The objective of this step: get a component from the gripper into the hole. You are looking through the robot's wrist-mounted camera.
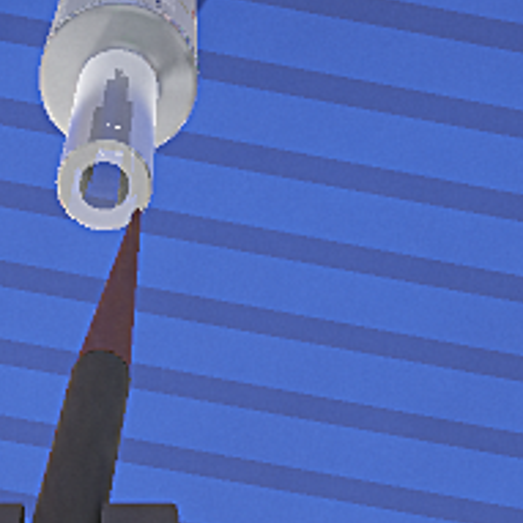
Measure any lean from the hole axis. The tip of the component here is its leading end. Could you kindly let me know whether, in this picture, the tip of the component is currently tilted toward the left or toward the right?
The tip is tilted toward the right.
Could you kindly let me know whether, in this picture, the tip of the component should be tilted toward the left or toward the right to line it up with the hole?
The tip should be tilted toward the left.
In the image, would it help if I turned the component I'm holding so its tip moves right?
No
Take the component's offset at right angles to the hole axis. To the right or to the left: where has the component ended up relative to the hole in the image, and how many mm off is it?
To the right, 4.8 mm
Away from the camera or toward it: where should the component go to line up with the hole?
Away from it
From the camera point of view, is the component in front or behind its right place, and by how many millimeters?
In front, 3.8 mm
